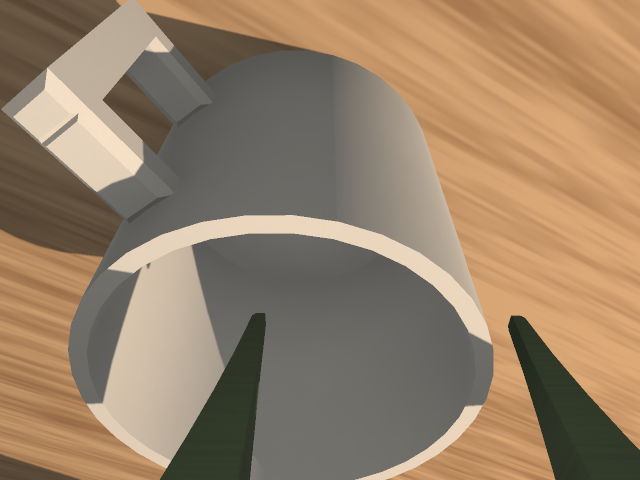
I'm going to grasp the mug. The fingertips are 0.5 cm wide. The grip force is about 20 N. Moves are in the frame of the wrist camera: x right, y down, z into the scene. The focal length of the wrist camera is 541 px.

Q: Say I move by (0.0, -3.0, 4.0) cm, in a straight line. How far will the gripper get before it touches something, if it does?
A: All the way

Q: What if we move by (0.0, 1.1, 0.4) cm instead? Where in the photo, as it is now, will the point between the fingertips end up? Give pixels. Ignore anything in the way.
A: (385, 363)

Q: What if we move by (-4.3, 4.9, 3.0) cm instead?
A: (227, 472)

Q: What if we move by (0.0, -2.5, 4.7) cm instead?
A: (369, 220)
